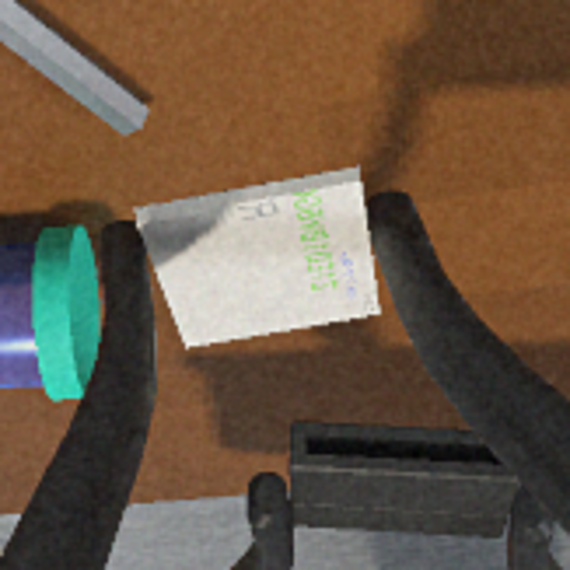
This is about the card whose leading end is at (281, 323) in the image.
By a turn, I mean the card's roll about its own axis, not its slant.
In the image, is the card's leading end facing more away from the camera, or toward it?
away
